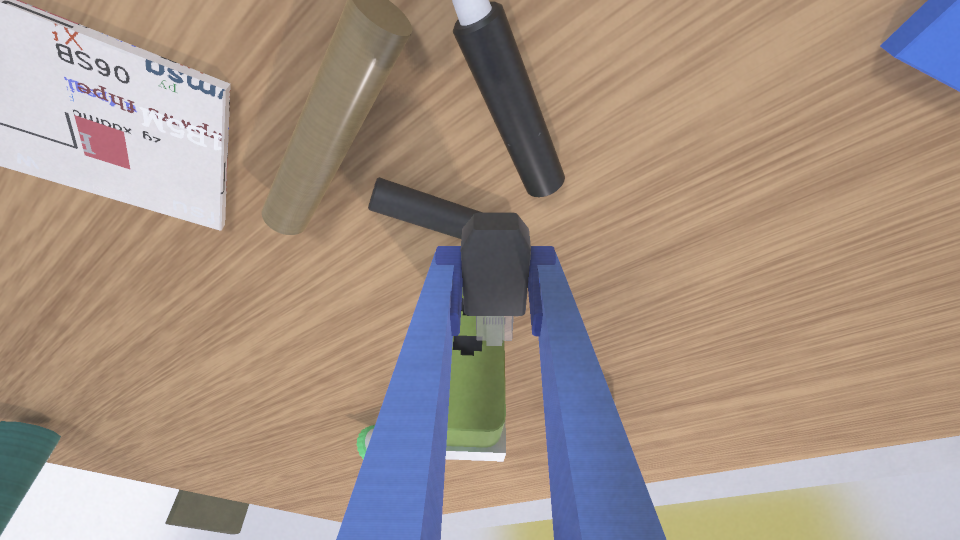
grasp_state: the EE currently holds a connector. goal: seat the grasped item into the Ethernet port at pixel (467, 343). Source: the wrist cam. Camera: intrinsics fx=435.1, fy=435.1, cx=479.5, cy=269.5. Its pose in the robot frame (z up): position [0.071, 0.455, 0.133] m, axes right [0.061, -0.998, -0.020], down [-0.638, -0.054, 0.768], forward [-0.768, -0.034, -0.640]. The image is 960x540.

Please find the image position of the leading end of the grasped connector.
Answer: (494, 333)
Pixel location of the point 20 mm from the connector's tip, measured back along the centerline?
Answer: (494, 291)
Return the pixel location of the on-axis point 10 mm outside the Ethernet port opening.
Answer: (468, 330)
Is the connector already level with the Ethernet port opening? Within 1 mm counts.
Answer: no
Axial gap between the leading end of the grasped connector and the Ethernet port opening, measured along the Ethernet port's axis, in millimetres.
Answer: 33 mm
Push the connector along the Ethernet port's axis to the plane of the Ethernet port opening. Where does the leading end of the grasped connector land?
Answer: (486, 377)
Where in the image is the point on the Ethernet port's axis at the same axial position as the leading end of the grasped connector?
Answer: (471, 295)
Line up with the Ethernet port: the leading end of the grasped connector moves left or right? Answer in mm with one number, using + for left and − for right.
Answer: 9
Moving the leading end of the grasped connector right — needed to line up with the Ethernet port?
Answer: no
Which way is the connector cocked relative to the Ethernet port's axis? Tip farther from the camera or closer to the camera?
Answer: closer
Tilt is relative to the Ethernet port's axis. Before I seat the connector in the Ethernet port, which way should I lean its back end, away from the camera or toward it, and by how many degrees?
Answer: Toward the camera, by 6.7 degrees.
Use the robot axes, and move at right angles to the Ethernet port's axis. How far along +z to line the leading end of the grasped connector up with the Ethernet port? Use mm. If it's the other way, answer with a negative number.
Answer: -15
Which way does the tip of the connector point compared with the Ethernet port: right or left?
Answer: Right
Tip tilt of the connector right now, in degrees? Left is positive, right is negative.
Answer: -4.9°
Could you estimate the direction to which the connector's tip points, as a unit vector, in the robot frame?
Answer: [-0.99, -0.08, 0.12]
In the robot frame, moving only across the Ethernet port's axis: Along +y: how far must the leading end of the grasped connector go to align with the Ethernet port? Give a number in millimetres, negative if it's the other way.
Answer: 8
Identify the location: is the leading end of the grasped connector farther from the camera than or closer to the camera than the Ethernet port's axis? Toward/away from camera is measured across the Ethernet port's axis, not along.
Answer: closer
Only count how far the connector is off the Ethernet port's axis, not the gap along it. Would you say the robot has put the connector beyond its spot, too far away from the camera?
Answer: No
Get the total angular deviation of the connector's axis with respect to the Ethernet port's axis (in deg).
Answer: 8.2
